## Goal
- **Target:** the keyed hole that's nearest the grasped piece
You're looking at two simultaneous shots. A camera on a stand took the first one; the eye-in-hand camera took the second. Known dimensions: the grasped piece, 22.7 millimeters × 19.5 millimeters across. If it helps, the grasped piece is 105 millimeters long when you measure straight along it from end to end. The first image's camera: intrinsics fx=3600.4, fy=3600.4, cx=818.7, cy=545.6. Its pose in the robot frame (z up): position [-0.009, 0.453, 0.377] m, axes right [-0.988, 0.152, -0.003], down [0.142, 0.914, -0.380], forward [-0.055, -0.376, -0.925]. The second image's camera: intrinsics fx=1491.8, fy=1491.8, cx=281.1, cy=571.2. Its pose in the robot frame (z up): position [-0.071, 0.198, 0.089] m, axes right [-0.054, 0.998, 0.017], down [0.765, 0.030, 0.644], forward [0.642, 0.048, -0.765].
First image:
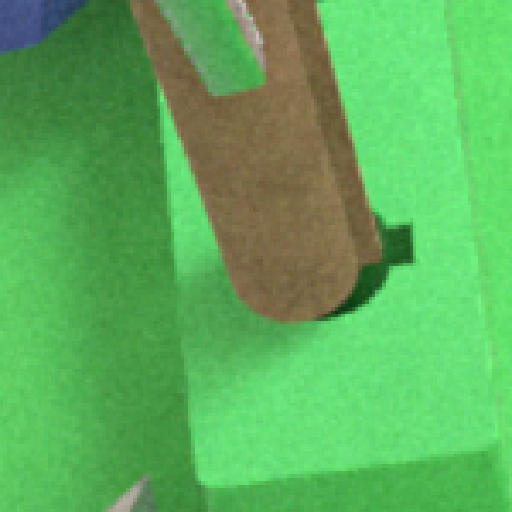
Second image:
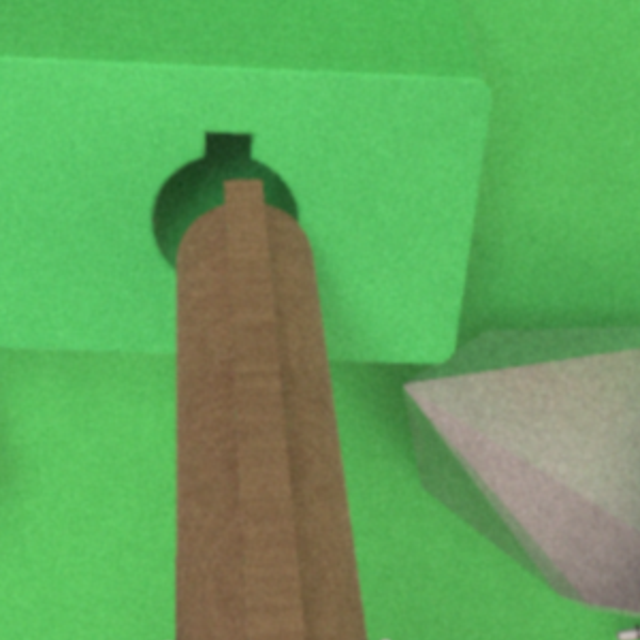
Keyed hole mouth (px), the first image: (321, 255)
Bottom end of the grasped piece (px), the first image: (294, 262)
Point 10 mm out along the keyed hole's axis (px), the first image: (312, 224)
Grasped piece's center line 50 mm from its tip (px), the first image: (244, 107)
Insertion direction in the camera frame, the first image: [0.00, 0.38, 0.93]
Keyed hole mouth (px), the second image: (225, 225)
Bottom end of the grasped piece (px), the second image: (245, 265)
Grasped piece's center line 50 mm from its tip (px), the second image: (259, 474)
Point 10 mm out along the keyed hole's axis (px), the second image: (224, 258)
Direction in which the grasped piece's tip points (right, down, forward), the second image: [-0.05, -0.64, 0.76]
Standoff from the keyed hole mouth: 5 mm
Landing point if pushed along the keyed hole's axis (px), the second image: (245, 249)
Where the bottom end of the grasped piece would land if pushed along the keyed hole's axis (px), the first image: (298, 276)

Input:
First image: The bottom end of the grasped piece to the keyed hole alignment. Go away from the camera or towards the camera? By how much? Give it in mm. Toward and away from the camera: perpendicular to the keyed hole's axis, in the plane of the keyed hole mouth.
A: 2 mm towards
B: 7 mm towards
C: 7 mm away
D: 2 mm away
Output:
D

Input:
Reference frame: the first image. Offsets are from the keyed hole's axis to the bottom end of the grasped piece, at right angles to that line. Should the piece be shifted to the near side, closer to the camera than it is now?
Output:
No

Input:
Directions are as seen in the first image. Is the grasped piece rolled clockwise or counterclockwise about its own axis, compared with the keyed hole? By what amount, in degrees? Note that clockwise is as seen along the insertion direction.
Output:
Counterclockwise, 4 degrees

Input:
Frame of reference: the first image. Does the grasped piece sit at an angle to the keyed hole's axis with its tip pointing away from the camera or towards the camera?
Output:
Away

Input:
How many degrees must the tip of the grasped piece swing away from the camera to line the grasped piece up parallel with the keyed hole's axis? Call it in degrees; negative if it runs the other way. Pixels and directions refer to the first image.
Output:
-2

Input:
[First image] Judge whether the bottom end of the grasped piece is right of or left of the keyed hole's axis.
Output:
Left

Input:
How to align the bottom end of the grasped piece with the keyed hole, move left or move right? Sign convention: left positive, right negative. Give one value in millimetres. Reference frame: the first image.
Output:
-4
